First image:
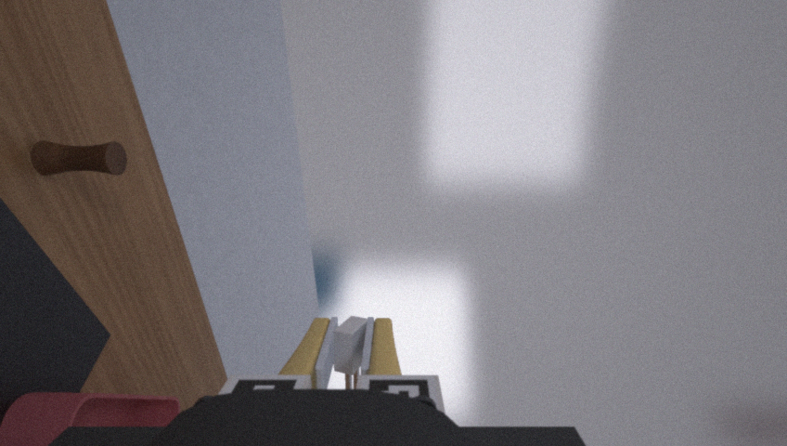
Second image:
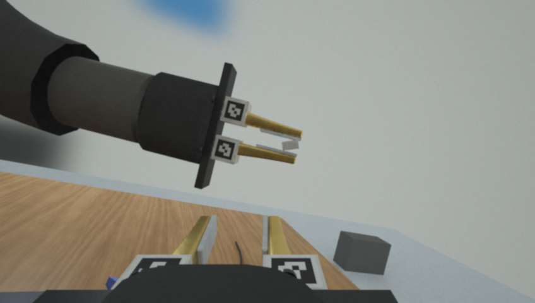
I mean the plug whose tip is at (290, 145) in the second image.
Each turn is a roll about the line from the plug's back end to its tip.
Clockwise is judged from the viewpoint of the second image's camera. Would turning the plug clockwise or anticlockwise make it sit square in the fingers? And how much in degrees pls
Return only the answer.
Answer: 22° clockwise
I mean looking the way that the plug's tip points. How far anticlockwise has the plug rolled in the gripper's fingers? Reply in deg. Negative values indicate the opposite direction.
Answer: -22
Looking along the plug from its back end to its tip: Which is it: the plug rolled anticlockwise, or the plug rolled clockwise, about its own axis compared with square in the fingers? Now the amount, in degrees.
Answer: 22° clockwise
